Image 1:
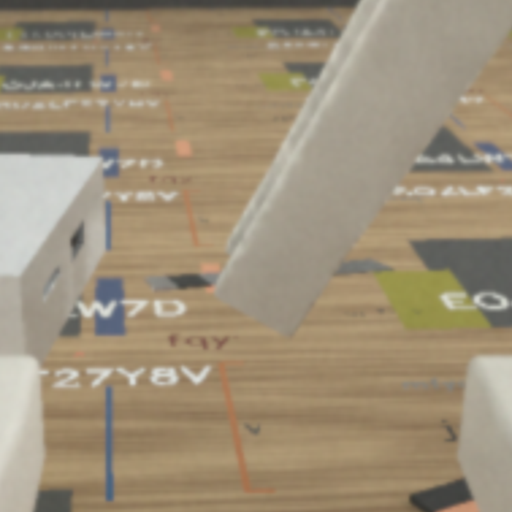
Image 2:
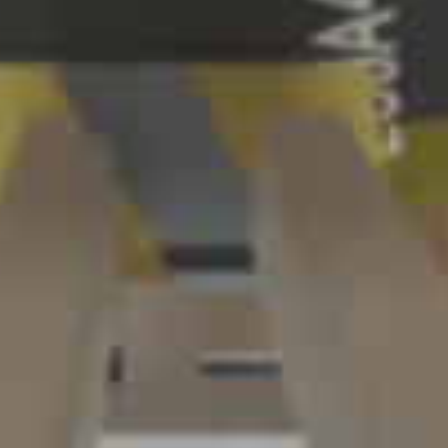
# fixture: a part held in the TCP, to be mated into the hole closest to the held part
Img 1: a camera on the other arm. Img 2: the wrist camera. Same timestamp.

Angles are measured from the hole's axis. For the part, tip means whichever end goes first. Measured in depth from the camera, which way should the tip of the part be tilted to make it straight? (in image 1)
Away from the camera
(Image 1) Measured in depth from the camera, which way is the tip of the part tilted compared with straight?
Toward the camera
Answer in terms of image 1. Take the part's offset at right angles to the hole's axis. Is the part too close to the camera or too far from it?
Too far
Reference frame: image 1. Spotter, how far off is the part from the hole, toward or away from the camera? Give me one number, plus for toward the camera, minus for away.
-4.5 mm
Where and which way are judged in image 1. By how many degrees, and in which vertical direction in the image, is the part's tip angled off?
7° down
